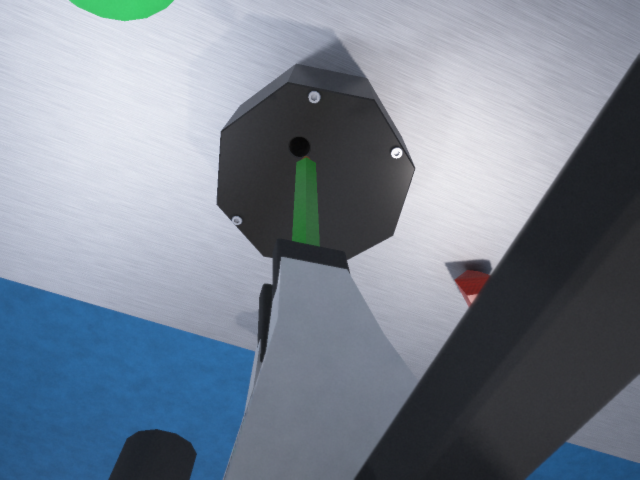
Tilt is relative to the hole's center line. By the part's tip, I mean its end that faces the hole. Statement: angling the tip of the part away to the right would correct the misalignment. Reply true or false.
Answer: true

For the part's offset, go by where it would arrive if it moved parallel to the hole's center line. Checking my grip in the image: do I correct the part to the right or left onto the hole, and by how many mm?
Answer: Left, 3.7 mm

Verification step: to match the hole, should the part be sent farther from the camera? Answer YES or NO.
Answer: YES

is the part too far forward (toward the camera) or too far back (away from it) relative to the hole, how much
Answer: too far forward, 8.4 mm

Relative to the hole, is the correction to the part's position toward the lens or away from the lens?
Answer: Away from the lens
